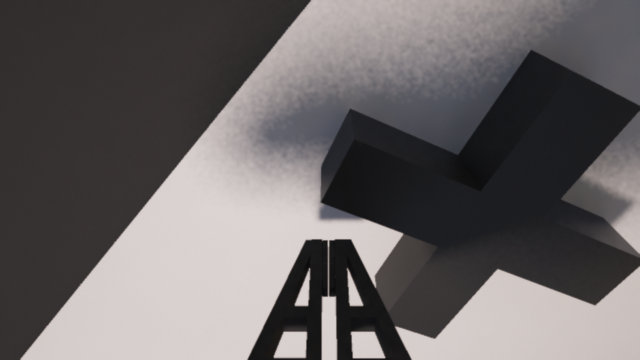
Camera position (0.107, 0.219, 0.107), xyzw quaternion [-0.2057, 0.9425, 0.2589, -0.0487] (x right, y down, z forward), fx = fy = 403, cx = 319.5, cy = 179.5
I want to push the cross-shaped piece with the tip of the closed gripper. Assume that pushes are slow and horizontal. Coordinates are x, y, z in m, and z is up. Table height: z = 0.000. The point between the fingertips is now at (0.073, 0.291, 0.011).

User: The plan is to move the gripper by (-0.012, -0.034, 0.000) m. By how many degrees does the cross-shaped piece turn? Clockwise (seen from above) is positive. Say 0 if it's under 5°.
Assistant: 23

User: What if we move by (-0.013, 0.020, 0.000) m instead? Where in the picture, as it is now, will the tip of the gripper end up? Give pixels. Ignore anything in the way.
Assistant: (339, 298)

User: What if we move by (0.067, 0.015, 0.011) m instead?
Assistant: (77, 227)
